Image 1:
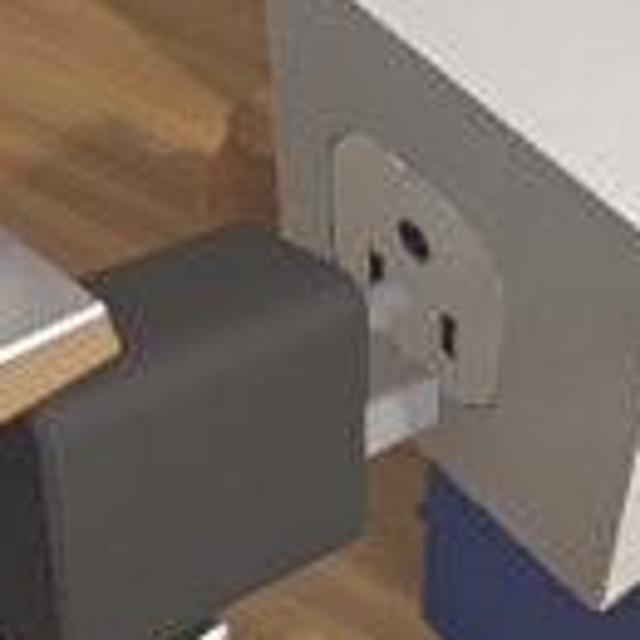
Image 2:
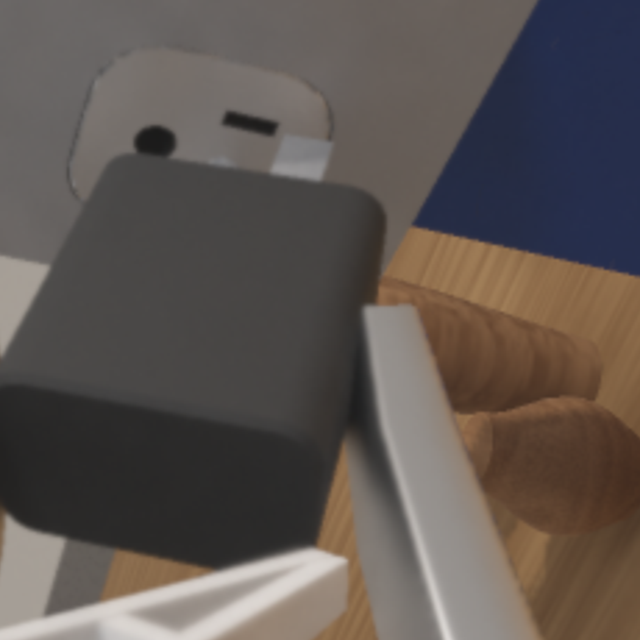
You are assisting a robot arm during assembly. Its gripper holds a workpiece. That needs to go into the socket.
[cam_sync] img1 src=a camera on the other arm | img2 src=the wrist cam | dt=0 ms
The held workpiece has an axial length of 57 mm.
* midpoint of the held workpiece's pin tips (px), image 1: [399, 338]
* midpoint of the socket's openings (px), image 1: [413, 275]
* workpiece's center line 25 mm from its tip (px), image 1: [237, 410]
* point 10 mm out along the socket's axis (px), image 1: [346, 319]
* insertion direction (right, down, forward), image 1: [0.77, -0.55, 0.33]
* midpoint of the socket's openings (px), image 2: [198, 152]
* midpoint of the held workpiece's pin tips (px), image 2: [267, 177]
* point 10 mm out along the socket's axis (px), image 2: [199, 202]
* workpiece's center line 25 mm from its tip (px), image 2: [222, 292]
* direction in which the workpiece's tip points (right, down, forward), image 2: [0.27, -0.67, 0.69]
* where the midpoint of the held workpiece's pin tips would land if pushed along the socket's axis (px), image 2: [266, 166]
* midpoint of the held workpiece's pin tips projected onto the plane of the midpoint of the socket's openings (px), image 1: [413, 328]
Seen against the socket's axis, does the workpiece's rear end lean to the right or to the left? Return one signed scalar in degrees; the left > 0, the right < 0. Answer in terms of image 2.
15.5
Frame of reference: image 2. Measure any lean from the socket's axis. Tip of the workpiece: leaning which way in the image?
Right
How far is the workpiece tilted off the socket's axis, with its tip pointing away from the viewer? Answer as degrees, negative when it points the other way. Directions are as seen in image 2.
6.3
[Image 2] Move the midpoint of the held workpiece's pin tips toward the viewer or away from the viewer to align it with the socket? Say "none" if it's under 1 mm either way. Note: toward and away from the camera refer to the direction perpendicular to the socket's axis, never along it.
toward
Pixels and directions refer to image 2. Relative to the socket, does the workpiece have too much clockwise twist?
No.
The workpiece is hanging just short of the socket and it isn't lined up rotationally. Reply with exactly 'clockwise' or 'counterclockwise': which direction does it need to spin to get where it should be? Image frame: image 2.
clockwise
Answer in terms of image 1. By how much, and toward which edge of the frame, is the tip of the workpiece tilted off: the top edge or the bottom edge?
8.5° toward the bottom edge
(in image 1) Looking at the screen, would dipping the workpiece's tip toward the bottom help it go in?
No
